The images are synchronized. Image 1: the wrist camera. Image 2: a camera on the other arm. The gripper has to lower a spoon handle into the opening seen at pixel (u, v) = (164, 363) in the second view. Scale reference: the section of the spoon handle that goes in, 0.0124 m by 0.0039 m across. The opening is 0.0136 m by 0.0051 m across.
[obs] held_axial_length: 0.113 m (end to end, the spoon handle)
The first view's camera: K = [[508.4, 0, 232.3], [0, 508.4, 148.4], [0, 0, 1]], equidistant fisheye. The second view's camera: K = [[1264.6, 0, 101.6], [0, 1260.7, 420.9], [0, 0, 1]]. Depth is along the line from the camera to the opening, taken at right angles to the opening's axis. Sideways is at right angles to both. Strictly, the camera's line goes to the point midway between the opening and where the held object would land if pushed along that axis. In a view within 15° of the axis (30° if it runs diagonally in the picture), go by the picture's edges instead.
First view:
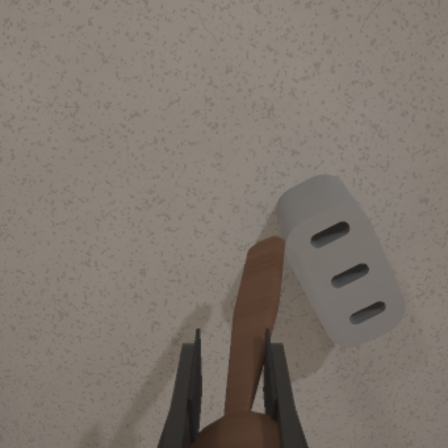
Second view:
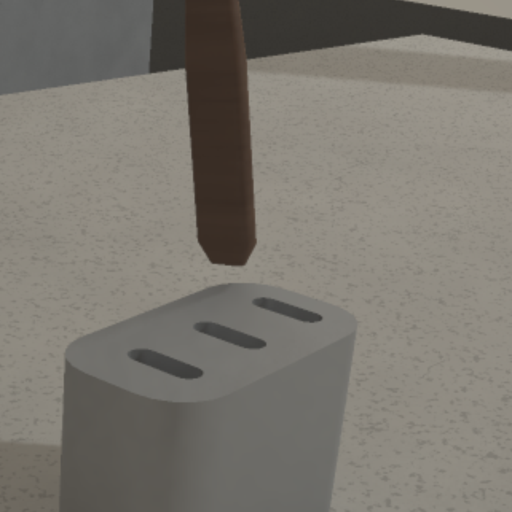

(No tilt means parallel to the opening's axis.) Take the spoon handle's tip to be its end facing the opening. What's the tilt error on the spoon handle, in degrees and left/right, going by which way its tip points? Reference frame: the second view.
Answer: 9° right

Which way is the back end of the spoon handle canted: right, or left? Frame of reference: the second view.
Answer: It's canted left.

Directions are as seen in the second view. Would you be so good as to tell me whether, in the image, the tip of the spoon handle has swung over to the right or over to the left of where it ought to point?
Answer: It has swung 9° over to the right.

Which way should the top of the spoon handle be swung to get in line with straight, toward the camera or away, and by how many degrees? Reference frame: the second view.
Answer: Toward the camera, 5°

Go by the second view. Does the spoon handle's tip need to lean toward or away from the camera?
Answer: It needs to lean away from the camera.

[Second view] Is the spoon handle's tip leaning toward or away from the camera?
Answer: It's leaning toward the camera.

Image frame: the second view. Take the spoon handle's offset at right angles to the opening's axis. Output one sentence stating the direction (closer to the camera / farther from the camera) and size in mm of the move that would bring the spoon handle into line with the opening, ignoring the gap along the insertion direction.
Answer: Move it 44 mm closer to the camera.

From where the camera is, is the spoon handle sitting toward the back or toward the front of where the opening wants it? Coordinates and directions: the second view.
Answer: back

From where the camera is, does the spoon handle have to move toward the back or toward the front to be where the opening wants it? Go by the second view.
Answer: front

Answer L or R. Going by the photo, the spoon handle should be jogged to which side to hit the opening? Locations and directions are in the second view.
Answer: L
